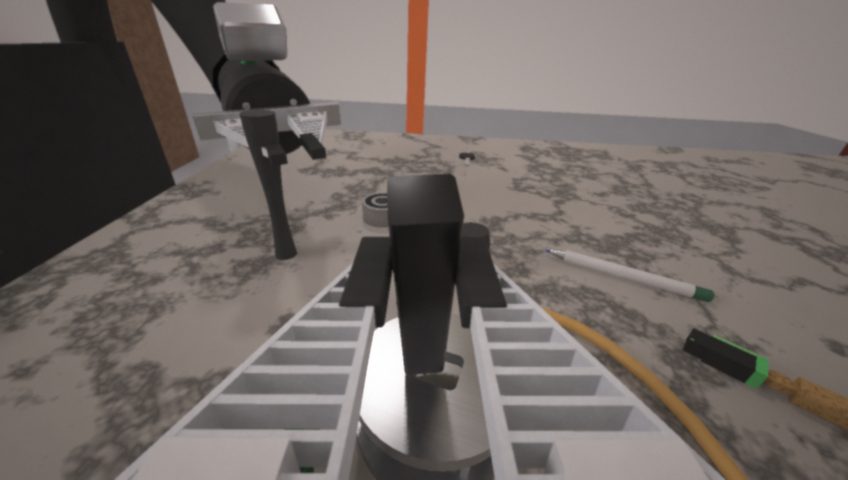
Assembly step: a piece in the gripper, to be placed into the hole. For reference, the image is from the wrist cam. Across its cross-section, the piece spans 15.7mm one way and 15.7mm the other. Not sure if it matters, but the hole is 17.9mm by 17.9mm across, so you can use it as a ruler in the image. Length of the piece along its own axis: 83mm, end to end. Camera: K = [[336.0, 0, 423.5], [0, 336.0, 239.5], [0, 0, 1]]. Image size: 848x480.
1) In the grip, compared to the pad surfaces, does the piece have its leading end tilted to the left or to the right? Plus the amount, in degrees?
0°
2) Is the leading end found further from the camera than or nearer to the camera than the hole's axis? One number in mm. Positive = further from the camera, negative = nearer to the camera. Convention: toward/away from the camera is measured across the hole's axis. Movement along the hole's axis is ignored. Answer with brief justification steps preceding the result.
Leading end at (422, 354), hole at (439, 367)
Gap along the axis ≈ 9.7 mm
Pushed straight in, it lands at (421, 369)
Its miss has a component of 4.4 px nearer to the camera
Scale that way ≈ 2.02 px/mm
Offset = 4.4 / 2.02 = 2.2 mm
Answer: -2.2
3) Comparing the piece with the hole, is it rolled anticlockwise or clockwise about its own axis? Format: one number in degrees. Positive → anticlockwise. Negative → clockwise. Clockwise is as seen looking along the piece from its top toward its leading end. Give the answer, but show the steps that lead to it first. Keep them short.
Across its leading end, its midline runs from (403, 355) to (442, 352)
Matched to the hole, that would run from (404, 347) to (441, 360)
So it's rolled about 25° anticlockwise
Answer: 25
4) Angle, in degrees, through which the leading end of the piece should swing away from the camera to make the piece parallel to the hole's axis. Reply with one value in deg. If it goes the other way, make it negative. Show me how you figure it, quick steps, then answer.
If it were straight, the piece would be seen about 40° from end-on
It's seen about 23° from end-on
Its top leans 40 - 23 = 17° nearer to the camera, so its leading end points further from the camera
Answer: -17
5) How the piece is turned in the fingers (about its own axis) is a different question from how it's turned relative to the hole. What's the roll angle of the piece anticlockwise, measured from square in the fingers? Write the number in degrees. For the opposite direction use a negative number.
5
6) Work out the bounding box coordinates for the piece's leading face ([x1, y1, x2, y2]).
[402, 334, 444, 375]
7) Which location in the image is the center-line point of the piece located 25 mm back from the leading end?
(422, 324)
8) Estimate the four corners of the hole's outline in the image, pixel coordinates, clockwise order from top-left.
(426, 345), (465, 357), (454, 392), (412, 377)
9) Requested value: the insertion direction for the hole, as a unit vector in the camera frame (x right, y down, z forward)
[-0.05, 0.85, 0.52]
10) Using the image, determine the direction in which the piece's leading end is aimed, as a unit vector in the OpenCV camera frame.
[-0.01, 0.66, 0.75]
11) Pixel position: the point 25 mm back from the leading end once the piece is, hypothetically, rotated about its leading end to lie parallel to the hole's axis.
(425, 307)
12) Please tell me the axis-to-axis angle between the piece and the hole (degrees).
17
